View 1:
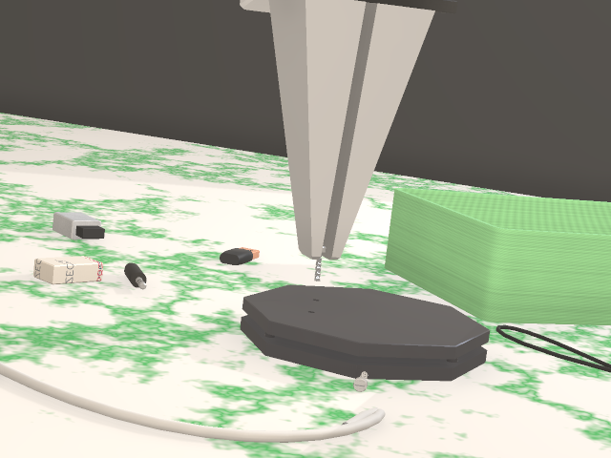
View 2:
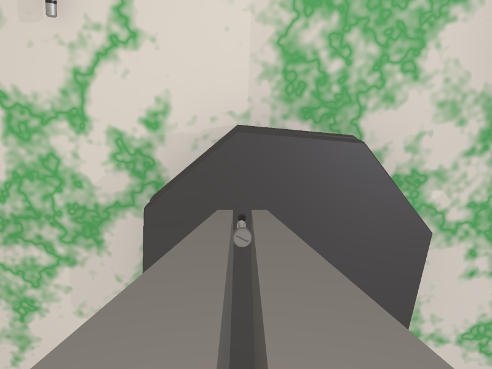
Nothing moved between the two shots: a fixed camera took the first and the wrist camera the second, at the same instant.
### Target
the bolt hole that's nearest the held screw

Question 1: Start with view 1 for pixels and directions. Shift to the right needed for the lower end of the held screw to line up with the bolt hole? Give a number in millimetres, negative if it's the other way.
0.6

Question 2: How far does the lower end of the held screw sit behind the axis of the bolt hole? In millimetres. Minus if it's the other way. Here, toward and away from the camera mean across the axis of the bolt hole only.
1.0

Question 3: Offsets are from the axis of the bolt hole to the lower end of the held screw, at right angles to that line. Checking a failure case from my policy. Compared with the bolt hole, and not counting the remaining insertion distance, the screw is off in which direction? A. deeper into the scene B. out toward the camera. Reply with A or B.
A

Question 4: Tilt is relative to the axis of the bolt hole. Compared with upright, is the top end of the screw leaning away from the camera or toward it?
away
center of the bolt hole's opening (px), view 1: (316, 300)
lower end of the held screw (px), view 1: (317, 281)
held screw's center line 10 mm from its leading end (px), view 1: (318, 260)
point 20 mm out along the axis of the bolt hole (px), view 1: (321, 259)
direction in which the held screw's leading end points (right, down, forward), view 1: [-0.08, 1.00, 0.03]
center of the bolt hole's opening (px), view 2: (241, 217)
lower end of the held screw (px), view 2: (241, 224)
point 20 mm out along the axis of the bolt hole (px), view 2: (241, 240)
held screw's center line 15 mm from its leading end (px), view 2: (242, 236)
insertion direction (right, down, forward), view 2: [0.00, -0.29, 0.96]
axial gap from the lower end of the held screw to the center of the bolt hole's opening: 9.0 mm
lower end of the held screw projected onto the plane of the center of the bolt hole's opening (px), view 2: (241, 215)
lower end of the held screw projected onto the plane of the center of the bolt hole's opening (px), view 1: (314, 299)
